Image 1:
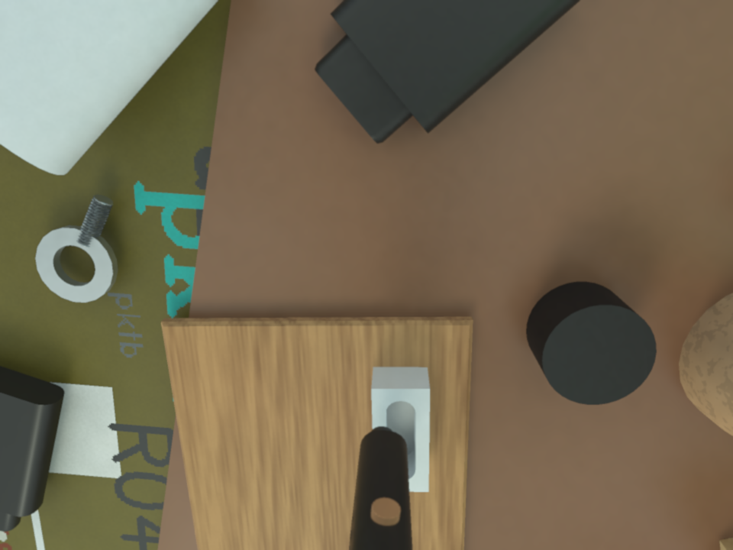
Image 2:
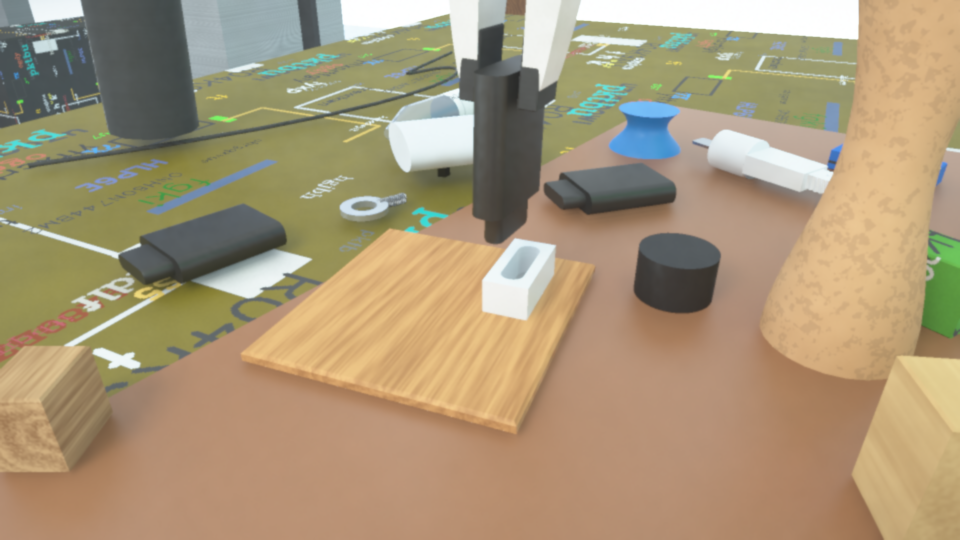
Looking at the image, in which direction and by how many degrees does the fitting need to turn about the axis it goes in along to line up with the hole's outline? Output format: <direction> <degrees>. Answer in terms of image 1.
counterclockwise 7.2
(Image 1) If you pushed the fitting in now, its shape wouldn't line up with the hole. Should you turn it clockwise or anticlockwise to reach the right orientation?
Turn it anticlockwise.
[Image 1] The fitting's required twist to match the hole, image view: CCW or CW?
CCW
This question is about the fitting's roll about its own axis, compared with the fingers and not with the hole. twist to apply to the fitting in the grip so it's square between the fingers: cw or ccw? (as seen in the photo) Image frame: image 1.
ccw
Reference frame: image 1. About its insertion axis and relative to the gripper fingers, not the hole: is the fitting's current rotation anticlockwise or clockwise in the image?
clockwise
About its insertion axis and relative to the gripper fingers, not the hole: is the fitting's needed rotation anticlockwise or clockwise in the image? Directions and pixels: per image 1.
anticlockwise
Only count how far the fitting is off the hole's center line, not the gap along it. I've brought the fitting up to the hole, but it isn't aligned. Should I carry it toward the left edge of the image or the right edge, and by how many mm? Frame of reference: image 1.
The right edge, 5.5 mm
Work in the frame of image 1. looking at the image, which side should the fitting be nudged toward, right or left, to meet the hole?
right
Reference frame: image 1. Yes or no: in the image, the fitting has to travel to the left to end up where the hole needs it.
No
